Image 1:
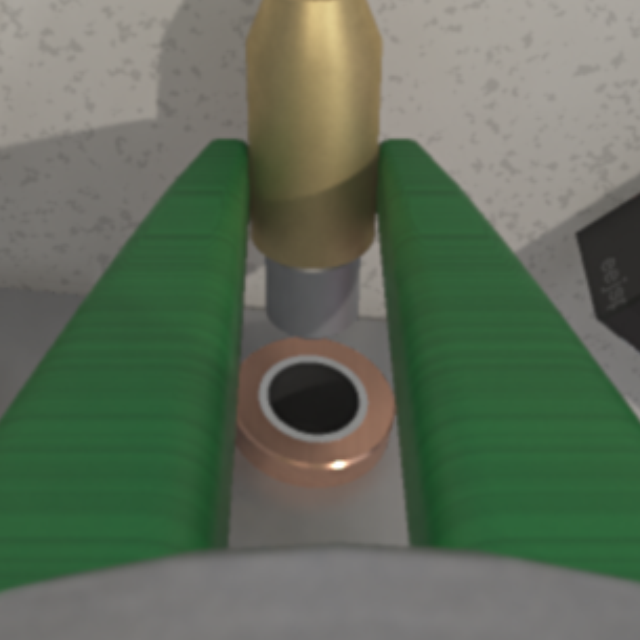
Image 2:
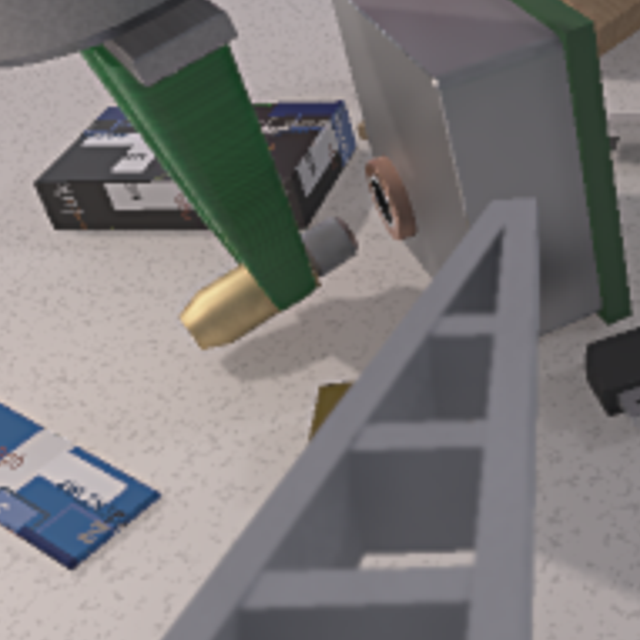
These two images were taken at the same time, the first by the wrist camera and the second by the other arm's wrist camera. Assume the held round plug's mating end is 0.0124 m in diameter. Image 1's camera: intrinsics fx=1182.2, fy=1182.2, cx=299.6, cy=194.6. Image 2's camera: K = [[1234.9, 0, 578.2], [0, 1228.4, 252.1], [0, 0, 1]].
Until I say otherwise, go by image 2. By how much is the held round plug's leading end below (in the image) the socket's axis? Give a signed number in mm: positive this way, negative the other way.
+4.4
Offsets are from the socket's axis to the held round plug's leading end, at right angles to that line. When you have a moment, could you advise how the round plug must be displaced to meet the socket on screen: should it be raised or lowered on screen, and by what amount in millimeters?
Raised, 4.4 mm
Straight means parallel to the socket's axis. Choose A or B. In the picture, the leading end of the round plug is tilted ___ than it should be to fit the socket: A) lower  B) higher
B
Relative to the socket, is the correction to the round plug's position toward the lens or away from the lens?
Toward the lens
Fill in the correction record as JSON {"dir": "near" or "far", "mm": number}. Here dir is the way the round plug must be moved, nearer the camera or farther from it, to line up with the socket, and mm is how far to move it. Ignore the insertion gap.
{"dir": "near", "mm": 0.8}
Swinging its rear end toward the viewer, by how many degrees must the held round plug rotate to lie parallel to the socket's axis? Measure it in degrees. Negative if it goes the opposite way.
-1
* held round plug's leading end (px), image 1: [312, 319]
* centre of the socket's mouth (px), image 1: [313, 397]
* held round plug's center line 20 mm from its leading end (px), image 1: [313, 192]
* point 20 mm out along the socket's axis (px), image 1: [333, 296]
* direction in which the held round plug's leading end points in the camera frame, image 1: [0.00, 0.85, 0.53]
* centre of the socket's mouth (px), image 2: [382, 202]
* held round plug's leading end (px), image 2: [349, 232]
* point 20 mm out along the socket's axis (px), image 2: [311, 228]
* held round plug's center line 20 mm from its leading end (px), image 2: [284, 273]
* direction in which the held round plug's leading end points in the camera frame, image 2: [0.78, -0.54, 0.31]
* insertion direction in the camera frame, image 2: [0.88, -0.36, 0.32]
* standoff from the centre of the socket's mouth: 11.0 mm
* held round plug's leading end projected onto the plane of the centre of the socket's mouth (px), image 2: [387, 217]
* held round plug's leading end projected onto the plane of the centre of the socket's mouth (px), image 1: [302, 373]
